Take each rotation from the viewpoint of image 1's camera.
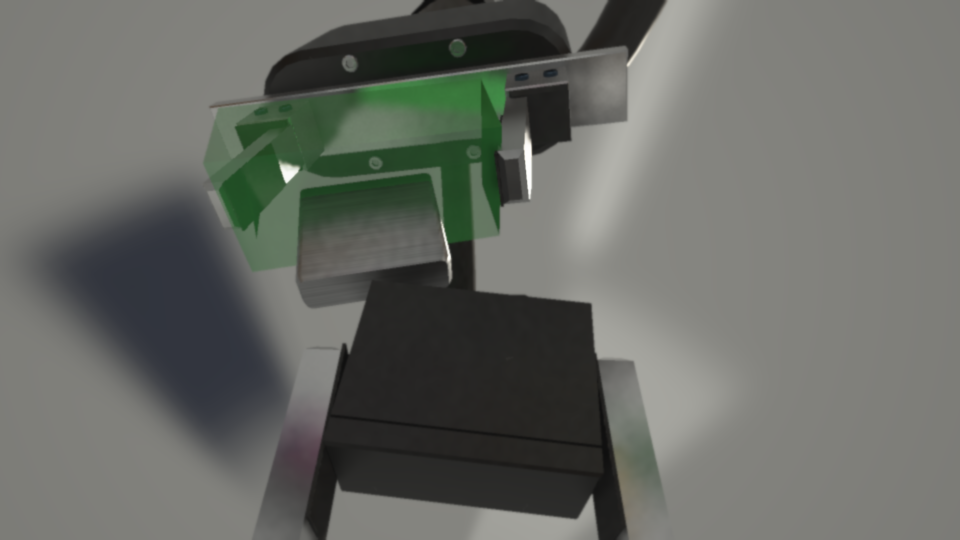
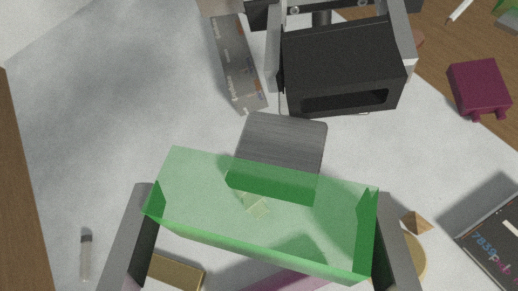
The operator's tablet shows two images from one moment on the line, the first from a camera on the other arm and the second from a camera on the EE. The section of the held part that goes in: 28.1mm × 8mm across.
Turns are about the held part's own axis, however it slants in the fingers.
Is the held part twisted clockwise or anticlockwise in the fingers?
clockwise
